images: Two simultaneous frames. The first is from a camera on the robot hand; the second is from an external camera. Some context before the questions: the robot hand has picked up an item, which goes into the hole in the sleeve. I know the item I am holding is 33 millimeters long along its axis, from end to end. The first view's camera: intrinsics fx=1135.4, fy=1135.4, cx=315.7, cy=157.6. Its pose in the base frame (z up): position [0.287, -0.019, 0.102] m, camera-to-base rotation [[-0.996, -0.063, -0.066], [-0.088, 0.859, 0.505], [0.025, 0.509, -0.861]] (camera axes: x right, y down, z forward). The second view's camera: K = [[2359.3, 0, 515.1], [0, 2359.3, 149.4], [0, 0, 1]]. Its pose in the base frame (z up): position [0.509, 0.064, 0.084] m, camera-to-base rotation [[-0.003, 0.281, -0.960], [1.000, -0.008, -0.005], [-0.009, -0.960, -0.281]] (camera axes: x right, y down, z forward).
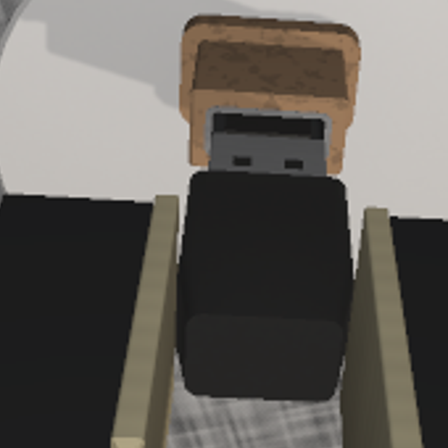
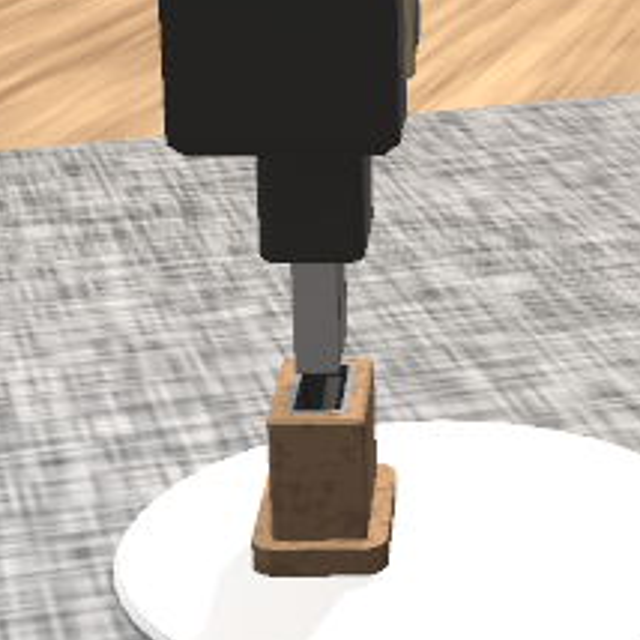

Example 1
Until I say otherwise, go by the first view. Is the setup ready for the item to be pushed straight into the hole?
Yes. It's lined up and straight, so push it straight in.
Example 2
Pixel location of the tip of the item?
[267, 153]
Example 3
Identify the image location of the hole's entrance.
[267, 134]
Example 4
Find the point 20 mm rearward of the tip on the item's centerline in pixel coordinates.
[264, 263]
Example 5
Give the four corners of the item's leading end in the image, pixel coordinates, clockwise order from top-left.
[211, 131], [325, 138], [321, 174], [210, 168]
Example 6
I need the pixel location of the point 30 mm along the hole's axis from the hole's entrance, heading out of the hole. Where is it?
[263, 304]
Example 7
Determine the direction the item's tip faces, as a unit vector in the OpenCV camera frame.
[-0.03, -0.51, 0.86]
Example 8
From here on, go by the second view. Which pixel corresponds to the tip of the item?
[321, 352]
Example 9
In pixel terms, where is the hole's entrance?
[321, 387]
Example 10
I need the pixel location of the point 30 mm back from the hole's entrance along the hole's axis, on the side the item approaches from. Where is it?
[312, 104]
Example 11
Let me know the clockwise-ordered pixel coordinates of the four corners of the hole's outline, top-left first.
[303, 365], [349, 365], [341, 410], [292, 411]
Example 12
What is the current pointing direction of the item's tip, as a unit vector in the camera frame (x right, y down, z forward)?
[0.01, 0.96, 0.28]
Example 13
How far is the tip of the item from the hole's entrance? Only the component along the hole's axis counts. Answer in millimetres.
3.9 mm
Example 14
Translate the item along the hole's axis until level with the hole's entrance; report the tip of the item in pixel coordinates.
[322, 387]
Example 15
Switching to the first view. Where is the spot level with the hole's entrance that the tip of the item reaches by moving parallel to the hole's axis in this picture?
[267, 135]
